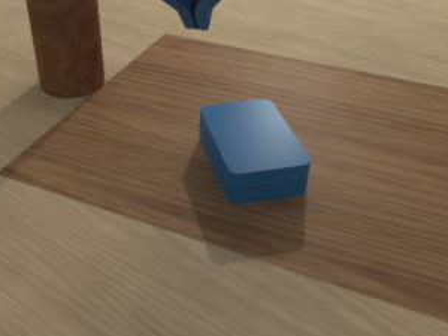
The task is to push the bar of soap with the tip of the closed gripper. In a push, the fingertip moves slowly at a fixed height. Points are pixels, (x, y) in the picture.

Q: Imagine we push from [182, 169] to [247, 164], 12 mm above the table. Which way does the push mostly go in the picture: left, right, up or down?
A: right

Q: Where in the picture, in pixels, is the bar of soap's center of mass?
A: [250, 147]

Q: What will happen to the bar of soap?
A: It slides, and turns counterclockwise by about 25° (seen from above).
